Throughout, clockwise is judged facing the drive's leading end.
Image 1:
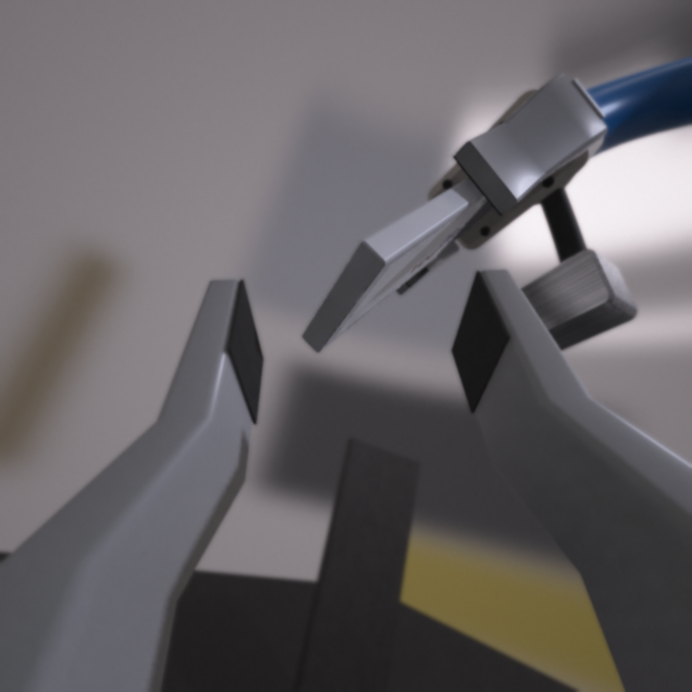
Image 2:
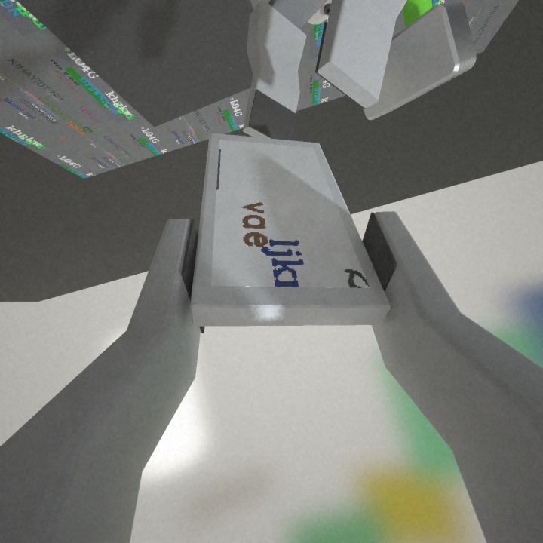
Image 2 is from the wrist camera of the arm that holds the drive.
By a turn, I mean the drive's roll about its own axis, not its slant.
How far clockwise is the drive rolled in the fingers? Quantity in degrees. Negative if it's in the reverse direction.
-7.6
